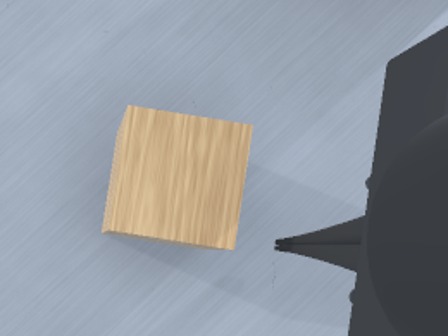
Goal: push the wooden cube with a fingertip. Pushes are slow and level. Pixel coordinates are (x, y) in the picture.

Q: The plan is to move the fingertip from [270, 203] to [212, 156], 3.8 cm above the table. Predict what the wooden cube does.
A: It slides, and turns counterclockwise by about 20° (seen from above).
